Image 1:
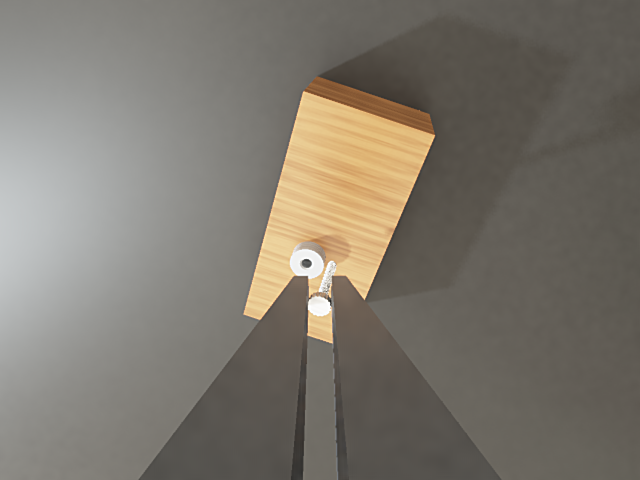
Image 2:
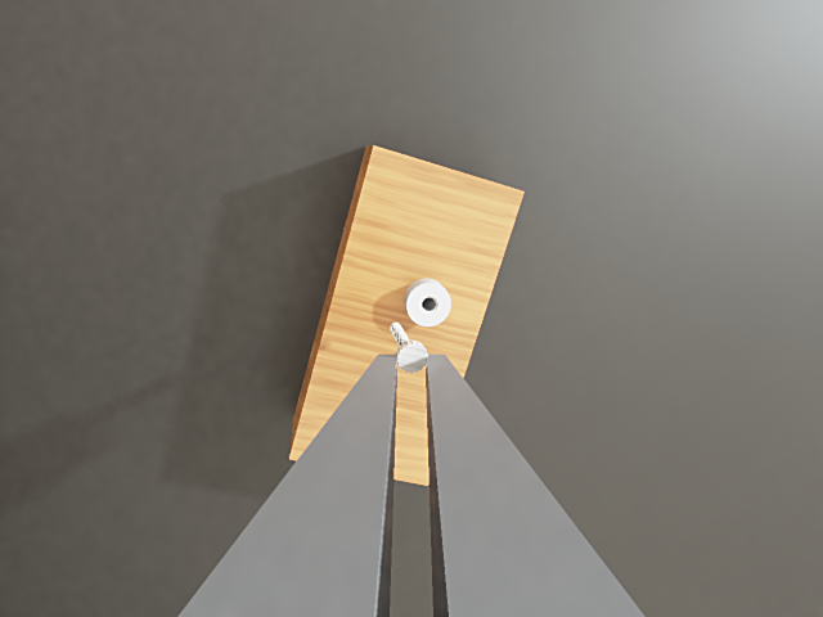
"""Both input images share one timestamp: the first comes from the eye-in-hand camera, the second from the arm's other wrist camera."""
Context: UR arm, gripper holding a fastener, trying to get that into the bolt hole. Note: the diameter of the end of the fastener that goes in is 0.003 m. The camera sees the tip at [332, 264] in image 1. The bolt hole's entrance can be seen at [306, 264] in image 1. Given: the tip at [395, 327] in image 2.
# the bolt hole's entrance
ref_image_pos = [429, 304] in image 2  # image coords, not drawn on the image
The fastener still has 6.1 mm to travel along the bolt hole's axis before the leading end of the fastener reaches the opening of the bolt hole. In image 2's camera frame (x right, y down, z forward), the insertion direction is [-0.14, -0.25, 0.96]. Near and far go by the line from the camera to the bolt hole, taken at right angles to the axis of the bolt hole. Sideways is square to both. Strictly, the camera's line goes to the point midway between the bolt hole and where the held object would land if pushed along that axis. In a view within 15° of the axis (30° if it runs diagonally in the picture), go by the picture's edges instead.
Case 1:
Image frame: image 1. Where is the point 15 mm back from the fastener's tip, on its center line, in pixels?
[324, 288]
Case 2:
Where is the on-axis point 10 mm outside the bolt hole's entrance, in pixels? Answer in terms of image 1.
[301, 279]
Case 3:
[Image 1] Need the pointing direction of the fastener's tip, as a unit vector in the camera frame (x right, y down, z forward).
[0.19, -0.46, 0.87]
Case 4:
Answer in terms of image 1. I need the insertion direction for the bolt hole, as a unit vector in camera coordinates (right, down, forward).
[0.14, -0.47, 0.87]
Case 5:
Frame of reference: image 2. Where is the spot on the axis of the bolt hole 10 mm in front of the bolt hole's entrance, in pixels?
[435, 314]
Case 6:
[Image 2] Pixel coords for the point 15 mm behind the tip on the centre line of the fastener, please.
[405, 345]
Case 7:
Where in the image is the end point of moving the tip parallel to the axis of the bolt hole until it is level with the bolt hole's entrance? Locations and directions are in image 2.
[392, 321]
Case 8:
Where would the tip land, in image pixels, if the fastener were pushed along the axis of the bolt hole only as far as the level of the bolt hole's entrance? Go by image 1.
[334, 255]
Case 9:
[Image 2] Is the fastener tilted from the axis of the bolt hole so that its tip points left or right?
Left
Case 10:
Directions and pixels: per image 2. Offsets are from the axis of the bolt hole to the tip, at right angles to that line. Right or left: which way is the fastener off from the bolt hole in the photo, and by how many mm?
Left, 11.0 mm
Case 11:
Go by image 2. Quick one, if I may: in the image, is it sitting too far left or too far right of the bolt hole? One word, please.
left
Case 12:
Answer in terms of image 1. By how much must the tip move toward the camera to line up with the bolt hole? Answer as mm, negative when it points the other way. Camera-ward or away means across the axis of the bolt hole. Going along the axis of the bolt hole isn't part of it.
-6.6
